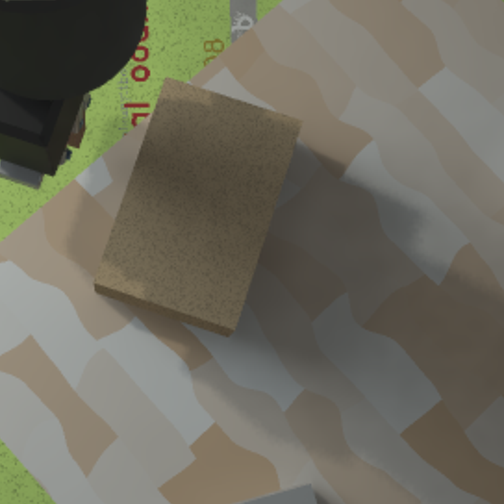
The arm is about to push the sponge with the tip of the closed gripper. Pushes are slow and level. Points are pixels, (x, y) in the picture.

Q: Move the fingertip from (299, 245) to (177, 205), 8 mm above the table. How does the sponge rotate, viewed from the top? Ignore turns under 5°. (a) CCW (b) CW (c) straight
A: c
